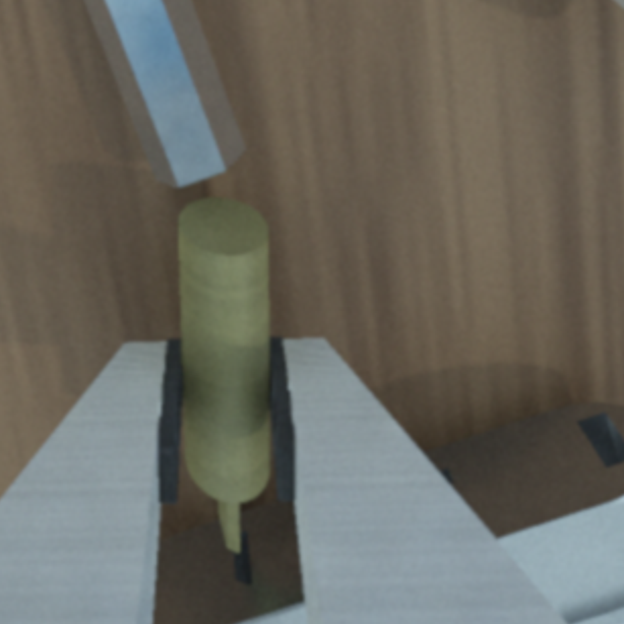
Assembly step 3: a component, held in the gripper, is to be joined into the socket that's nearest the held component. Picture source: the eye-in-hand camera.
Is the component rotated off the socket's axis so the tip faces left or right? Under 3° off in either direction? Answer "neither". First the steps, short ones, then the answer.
Tip at [228, 530]
30 mm back along its center line: [224, 340]
If it were straight, that would be at [157, 354]
The difference has a component of 67.7 px right
At about 7.4 px/mm, that's 67.7 / 7.4 = 9.1 mm
Its rear end leans asin(9.1 / 30) = 18° that way, so its tip points left
Answer: left
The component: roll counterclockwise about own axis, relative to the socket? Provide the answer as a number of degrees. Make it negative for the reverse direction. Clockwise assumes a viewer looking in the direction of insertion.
6
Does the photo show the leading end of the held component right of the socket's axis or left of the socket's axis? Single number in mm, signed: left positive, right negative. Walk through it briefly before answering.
Tip at [228, 530], socket at [241, 558]
Gap along the axis ≈ 5.4 mm
Pushed straight in, it lands at [239, 559]
Its miss has a component of 2.1 px left
Scale that way ≈ 6.97 px/mm
Offset = 2.1 / 6.97 = 0.3 mm
Answer: 0.3
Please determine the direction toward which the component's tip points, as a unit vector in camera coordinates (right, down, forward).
[0.01, 0.96, 0.29]
